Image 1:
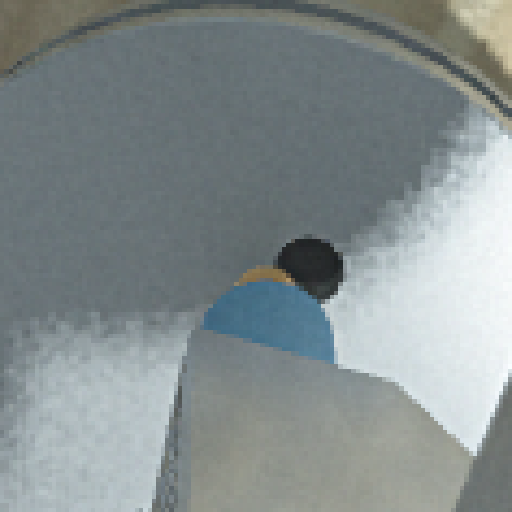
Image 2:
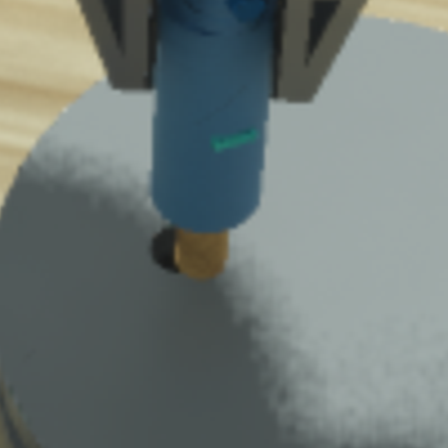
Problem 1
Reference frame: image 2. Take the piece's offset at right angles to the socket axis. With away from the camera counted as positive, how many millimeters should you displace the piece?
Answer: 3.4 mm
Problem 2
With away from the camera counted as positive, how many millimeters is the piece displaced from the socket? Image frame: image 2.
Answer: -3.4 mm
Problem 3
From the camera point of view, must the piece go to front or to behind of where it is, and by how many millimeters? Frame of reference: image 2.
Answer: To behind, 3.4 mm
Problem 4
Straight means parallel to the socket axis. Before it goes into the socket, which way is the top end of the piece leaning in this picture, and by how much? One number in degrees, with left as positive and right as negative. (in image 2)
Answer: -2°
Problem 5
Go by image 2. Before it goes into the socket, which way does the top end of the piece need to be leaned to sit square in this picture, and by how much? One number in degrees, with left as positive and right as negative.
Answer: 2°
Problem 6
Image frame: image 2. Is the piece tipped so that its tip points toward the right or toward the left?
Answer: Its tip points toward the left.
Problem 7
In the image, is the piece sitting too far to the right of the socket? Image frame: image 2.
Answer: Yes
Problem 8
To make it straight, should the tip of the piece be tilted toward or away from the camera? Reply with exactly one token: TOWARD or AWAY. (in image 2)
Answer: AWAY
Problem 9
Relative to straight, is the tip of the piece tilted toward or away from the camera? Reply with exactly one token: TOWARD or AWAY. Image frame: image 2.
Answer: TOWARD
